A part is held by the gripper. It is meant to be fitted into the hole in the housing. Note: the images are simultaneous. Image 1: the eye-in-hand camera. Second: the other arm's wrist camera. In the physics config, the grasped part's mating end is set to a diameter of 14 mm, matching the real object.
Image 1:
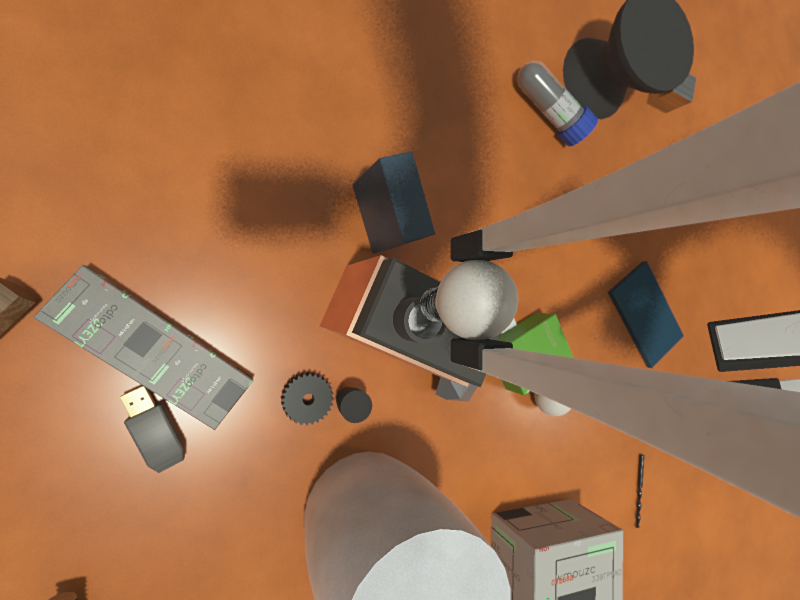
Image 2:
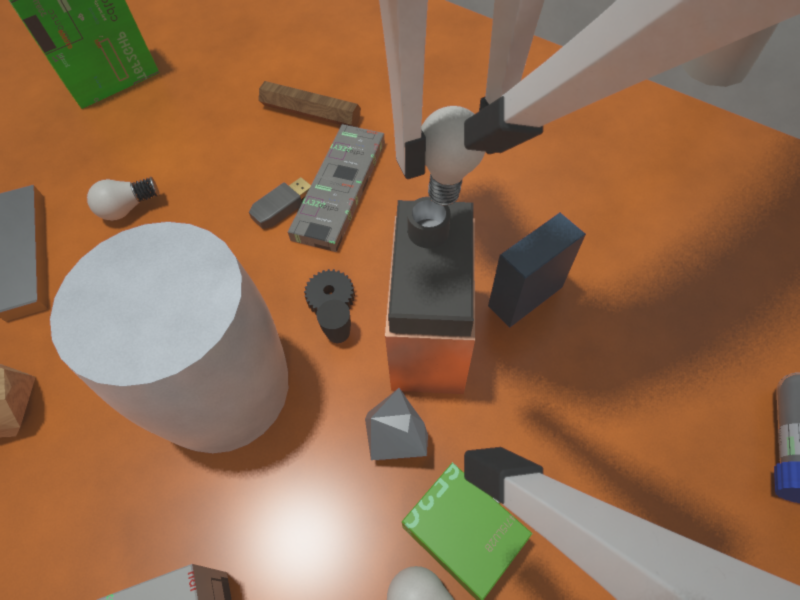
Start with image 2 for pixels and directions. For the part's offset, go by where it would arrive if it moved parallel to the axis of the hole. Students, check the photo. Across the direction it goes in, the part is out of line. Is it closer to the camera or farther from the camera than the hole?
Farther

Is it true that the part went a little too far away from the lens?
Yes

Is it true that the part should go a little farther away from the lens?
No

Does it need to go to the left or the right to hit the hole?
left

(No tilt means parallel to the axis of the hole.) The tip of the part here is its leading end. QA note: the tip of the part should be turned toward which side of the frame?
Right
